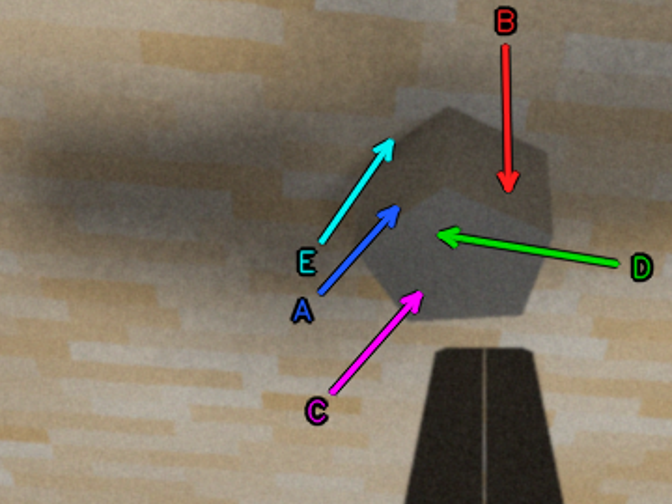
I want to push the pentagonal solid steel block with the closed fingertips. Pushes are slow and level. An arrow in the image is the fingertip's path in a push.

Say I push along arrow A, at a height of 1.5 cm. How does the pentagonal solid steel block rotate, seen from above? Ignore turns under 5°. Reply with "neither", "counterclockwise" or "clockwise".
clockwise
